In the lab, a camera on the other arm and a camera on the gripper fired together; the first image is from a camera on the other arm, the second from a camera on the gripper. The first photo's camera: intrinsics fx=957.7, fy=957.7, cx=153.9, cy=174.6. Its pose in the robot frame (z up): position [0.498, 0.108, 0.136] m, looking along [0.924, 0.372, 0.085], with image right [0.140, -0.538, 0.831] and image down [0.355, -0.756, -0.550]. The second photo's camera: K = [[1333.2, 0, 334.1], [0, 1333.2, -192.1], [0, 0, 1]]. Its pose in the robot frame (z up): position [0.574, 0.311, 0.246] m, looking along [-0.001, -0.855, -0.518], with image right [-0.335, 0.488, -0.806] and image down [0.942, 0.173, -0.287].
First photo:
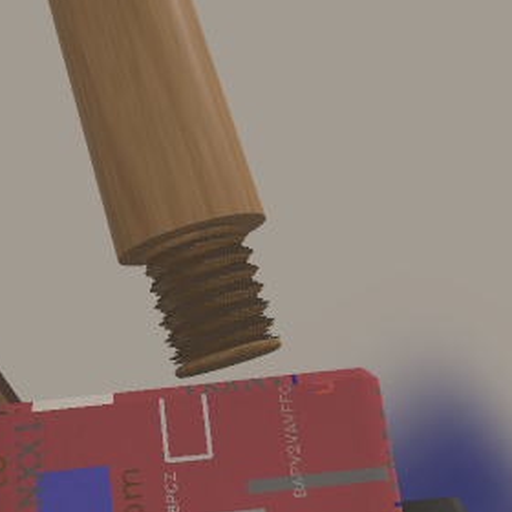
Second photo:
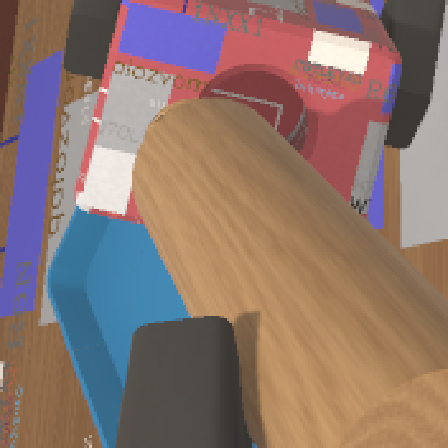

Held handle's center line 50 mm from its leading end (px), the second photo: (254, 237)
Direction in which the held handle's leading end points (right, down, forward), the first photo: [0.28, 0.92, -0.27]
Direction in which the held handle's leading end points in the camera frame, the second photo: [-0.26, 0.03, 0.97]
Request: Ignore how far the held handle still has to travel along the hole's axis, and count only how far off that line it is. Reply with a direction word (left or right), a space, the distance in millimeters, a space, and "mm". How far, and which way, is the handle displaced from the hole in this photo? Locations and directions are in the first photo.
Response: right 9.2 mm
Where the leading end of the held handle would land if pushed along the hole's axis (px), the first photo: (234, 403)
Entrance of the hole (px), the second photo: (254, 127)
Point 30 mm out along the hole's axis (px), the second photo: (255, 182)
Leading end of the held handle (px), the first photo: (229, 363)
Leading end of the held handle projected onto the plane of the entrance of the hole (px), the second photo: (191, 139)
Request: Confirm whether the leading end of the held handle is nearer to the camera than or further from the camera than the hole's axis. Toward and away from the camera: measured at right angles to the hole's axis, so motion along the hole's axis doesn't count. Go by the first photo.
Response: Further
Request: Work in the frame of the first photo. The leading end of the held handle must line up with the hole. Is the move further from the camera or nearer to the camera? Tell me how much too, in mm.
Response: Nearer, 4.3 mm
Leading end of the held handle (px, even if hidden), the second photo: (190, 148)
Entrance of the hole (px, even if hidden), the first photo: (166, 406)
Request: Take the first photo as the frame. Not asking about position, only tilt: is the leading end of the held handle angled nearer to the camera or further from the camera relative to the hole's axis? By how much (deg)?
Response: Further, 6°
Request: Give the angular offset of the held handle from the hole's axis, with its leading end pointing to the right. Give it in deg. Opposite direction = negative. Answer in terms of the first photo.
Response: +10
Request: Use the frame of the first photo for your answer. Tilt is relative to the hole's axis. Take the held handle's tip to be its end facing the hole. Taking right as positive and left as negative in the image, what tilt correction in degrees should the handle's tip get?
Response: -10°
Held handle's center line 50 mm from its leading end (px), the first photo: (132, 43)
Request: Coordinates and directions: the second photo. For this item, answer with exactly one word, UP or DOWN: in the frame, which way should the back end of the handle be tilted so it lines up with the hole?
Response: DOWN
